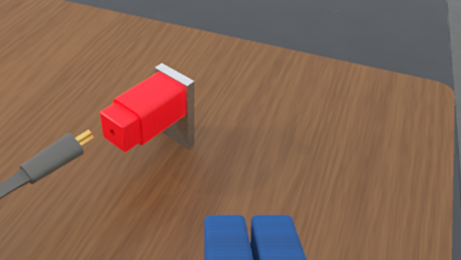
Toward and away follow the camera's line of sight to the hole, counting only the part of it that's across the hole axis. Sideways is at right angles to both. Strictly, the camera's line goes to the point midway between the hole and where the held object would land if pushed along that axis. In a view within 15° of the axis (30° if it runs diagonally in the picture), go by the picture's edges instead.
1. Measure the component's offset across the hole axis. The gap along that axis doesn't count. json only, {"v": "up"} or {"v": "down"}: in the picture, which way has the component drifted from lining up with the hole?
{"v": "up"}

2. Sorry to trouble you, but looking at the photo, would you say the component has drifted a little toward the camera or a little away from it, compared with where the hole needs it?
away

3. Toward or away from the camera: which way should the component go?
Toward the camera
